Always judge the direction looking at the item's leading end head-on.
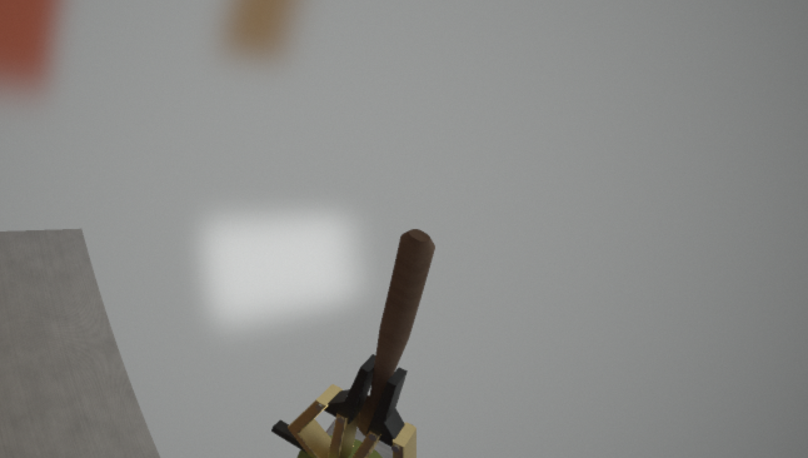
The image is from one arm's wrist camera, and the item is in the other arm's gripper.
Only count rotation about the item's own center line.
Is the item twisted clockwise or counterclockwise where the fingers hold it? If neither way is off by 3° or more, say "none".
Clockwise
